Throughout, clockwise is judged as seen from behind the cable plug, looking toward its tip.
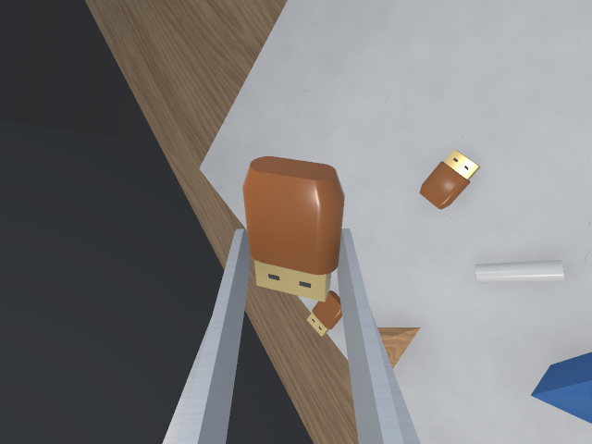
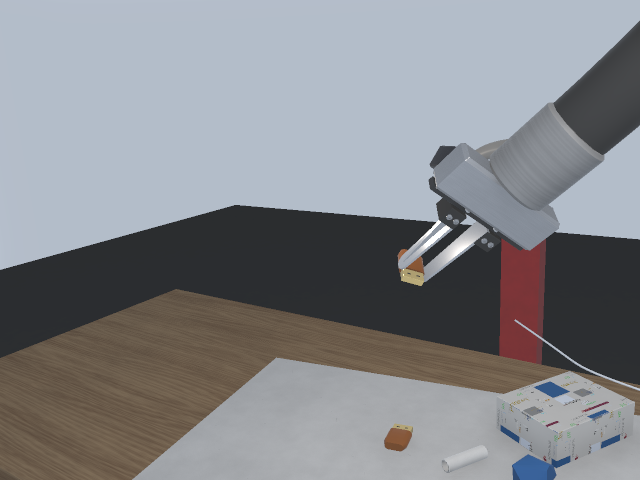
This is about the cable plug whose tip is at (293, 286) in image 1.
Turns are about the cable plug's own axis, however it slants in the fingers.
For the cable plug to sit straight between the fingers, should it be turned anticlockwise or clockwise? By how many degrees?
anticlockwise, 18 degrees
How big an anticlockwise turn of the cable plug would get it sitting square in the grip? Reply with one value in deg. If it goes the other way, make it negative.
18
